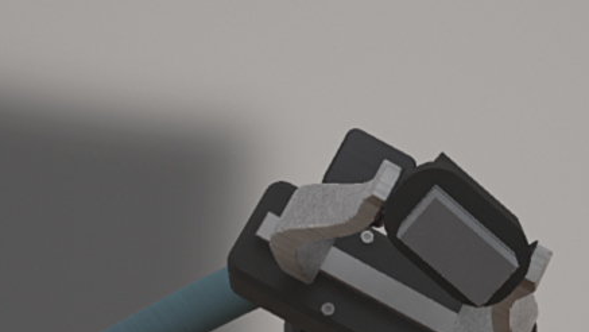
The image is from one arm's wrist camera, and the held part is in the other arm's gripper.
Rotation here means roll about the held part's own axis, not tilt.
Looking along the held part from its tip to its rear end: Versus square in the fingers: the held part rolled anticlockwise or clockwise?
Clockwise

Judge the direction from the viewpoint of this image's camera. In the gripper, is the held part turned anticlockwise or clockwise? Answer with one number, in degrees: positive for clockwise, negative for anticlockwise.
12

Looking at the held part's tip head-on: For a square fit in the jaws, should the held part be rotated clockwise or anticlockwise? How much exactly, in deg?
Anticlockwise, 12°
